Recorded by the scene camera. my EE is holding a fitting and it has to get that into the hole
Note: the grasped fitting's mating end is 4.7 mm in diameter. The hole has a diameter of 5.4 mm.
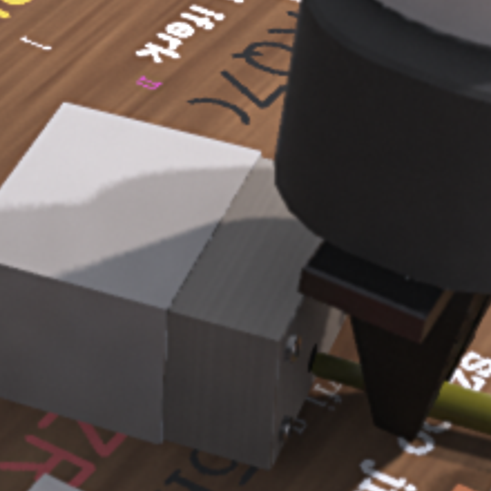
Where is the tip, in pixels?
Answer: (314, 363)

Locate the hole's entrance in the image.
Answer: (312, 358)

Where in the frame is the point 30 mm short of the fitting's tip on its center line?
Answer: (473, 409)

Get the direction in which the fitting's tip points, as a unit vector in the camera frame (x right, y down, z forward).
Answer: [-0.92, -0.23, 0.32]

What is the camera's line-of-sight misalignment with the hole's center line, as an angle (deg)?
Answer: 79.1°

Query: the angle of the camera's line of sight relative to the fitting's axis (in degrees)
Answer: 80.8°

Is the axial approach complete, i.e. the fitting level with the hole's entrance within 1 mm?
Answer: yes

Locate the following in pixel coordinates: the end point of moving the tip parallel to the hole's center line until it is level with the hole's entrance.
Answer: (314, 362)

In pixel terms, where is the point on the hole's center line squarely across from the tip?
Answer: (313, 358)

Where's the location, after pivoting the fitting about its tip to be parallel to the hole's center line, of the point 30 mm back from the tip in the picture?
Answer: (473, 407)

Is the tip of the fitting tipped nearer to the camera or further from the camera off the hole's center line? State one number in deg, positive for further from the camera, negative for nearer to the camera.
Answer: -1.6

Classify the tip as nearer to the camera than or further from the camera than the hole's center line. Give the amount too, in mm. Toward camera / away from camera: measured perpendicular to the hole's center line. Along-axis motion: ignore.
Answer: further, 2.6 mm
